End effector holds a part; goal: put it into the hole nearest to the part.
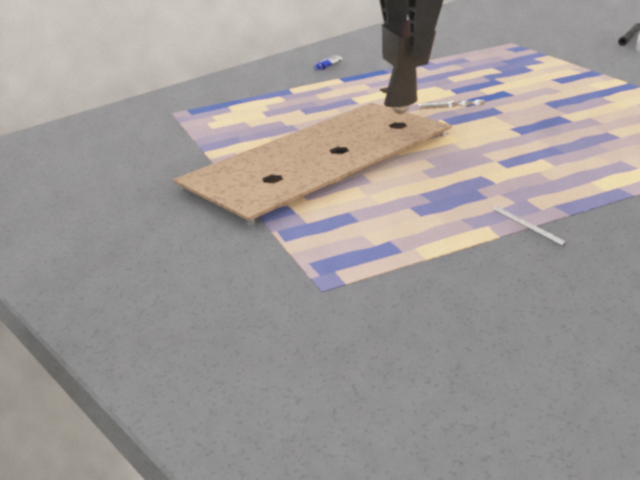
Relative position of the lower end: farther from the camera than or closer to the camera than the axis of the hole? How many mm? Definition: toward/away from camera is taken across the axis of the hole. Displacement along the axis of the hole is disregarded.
Can't tell exactly from this view: somewhere between 0 mm and 11 mm farther. I'd look again from closer, or from another side.
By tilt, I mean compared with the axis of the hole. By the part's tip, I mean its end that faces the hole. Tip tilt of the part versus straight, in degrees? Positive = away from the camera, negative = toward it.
+7°
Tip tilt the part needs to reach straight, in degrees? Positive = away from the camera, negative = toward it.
-7°
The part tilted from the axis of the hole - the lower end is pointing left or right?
left
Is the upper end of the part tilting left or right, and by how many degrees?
Right, 6 degrees
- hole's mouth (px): (397, 125)
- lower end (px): (399, 112)
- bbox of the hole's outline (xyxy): [388, 122, 407, 129]
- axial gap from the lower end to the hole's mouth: 11 mm
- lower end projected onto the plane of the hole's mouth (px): (399, 123)
